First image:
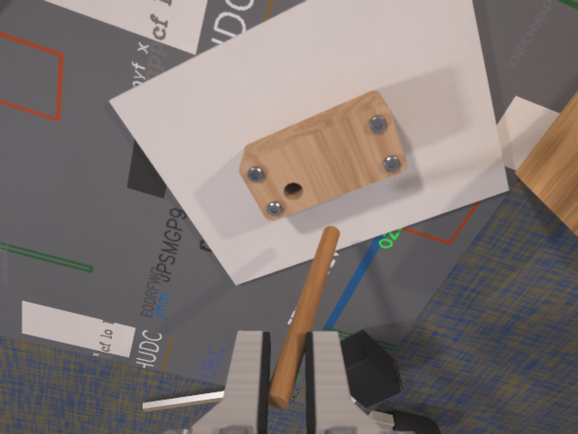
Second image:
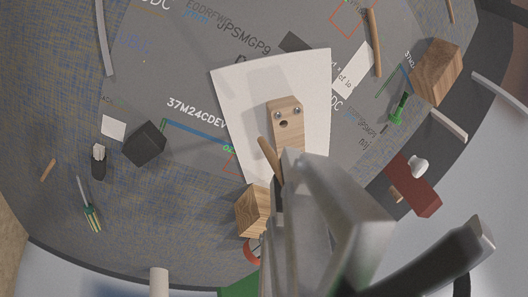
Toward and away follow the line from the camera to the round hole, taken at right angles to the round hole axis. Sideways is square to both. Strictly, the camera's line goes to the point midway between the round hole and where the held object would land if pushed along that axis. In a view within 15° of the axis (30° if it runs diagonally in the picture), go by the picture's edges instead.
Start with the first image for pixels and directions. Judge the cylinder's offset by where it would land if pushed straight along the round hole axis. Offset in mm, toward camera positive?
-18 mm
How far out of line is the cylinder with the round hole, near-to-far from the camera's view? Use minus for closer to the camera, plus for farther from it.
+18 mm
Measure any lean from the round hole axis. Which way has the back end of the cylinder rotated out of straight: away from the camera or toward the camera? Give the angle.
Away from the camera, 2.9°
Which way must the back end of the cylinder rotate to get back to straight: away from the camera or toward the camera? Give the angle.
Toward the camera, 2.9°
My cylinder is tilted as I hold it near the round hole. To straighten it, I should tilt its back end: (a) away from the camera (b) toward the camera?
b
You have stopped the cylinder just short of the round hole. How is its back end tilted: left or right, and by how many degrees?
Left, 15.7°
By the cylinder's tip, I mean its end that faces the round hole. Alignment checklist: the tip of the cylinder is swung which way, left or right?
right
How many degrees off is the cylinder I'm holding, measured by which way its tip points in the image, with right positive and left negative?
15.7°
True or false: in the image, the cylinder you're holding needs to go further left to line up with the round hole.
True
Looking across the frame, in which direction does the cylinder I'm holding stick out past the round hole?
To the right.
